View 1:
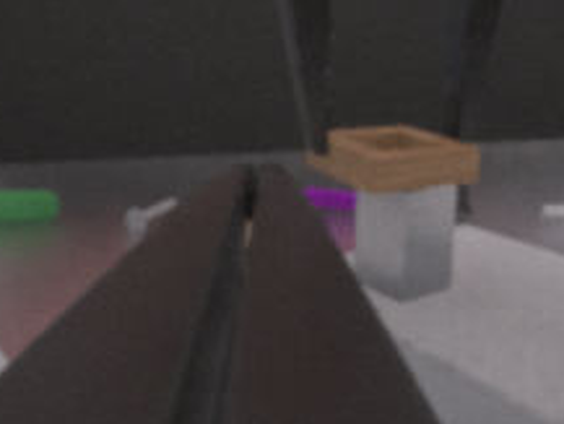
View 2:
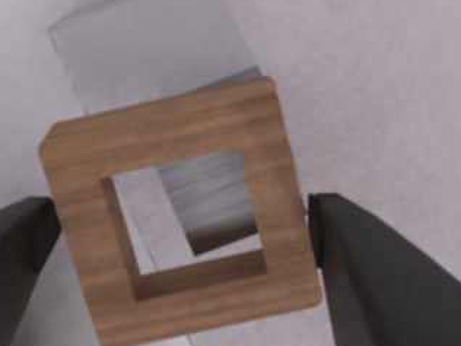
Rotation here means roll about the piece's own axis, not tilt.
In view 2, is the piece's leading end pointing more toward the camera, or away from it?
Away
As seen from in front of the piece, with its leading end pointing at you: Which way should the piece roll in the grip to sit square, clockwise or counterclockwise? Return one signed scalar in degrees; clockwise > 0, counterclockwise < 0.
-12
